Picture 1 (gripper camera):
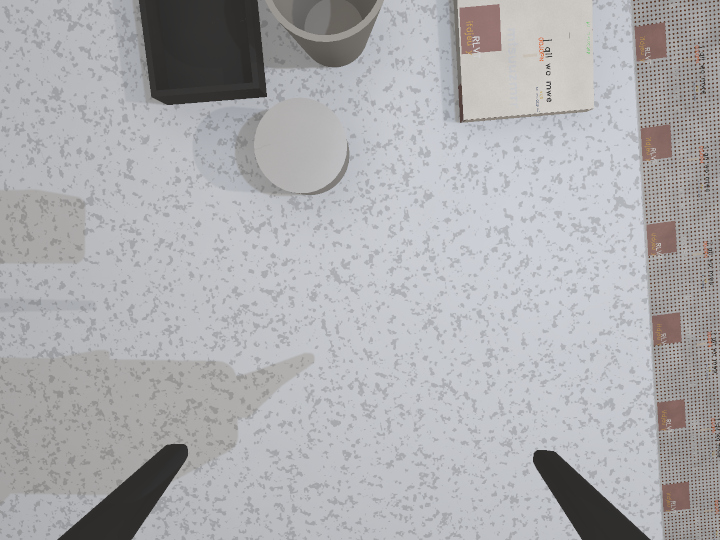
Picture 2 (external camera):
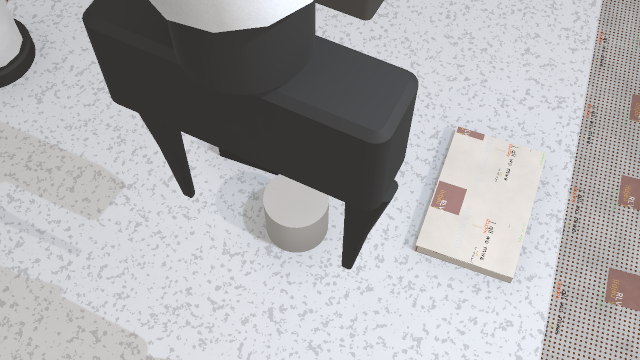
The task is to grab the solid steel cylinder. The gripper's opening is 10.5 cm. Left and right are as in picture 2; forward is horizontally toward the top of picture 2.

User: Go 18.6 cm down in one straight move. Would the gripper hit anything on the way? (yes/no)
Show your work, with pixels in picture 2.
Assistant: Path of the gripper's tip: (266, 228) to (278, 330)
Height above the table: 22.2 cm to 3.7 cm
Nothing is in the way.
Answer: no
